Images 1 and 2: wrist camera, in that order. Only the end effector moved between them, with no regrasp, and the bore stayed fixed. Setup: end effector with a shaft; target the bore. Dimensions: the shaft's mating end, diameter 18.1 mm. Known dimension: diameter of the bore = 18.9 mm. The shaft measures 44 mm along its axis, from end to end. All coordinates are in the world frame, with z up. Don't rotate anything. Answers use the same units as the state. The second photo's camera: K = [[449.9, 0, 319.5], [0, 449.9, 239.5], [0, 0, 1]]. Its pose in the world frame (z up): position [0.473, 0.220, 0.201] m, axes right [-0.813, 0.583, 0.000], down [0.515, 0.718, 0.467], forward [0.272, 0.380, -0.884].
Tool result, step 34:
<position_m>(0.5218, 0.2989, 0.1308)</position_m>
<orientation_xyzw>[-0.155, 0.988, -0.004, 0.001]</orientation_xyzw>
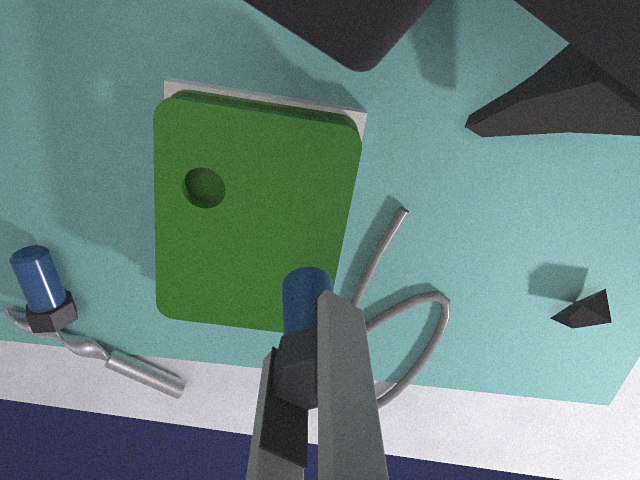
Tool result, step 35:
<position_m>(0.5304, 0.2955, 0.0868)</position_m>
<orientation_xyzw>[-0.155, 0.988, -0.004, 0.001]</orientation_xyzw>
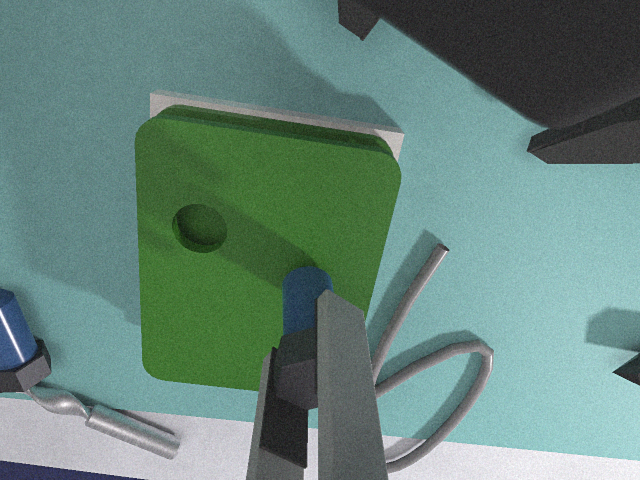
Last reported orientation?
[-0.155, 0.988, -0.004, 0.001]
